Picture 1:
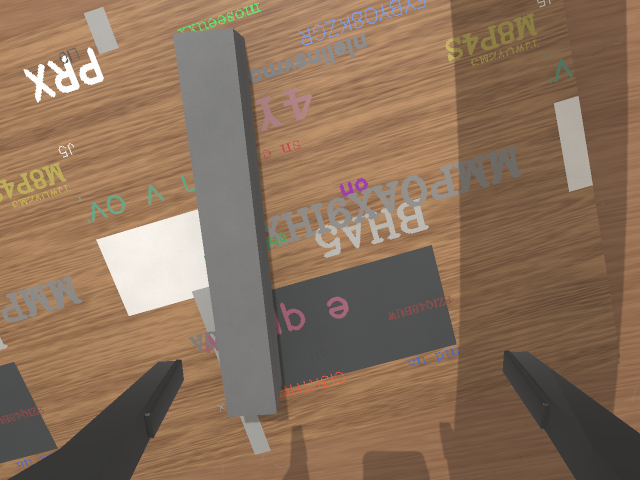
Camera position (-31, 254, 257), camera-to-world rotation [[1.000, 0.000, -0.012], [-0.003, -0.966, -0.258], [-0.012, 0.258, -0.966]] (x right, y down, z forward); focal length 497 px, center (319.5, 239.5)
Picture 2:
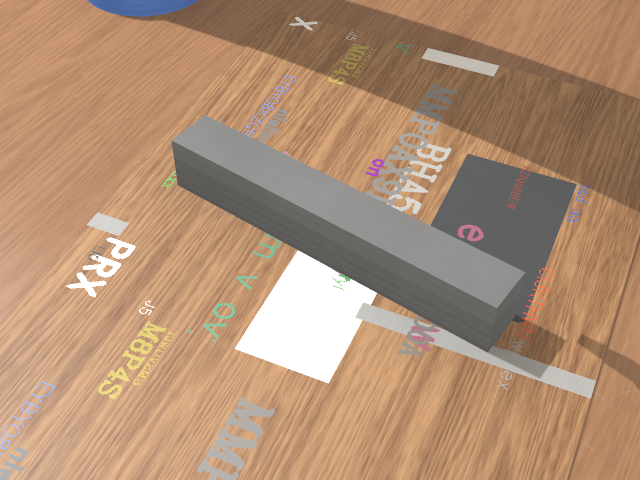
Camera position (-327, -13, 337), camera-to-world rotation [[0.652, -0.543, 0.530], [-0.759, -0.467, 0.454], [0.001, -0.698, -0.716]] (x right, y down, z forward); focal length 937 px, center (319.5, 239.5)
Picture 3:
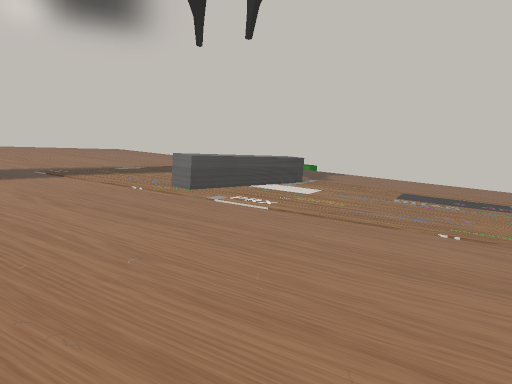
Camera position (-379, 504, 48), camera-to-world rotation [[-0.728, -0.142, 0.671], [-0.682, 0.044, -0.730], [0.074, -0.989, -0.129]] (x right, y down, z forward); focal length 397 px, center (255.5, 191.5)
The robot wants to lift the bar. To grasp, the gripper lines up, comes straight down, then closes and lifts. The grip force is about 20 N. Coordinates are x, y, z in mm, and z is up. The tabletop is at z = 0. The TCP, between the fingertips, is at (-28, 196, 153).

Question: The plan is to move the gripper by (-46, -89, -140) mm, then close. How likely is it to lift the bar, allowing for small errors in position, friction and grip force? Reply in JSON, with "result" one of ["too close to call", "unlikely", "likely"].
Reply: {"result": "likely"}
